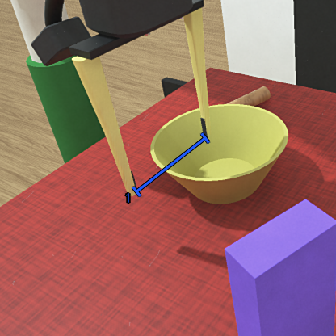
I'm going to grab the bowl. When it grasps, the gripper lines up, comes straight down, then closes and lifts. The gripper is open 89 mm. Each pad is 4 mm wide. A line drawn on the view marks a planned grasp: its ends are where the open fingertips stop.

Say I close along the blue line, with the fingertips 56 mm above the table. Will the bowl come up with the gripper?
No
